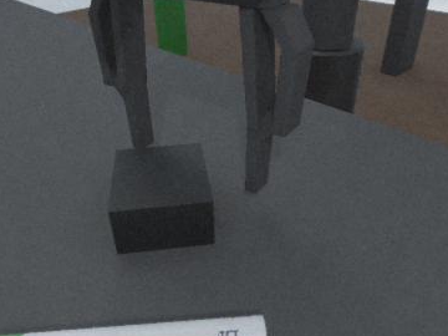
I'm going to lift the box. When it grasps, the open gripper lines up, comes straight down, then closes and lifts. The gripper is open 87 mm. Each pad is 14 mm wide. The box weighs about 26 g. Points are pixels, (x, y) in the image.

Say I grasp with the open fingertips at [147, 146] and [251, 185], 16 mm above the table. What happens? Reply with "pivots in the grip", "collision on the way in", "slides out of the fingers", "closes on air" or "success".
slides out of the fingers
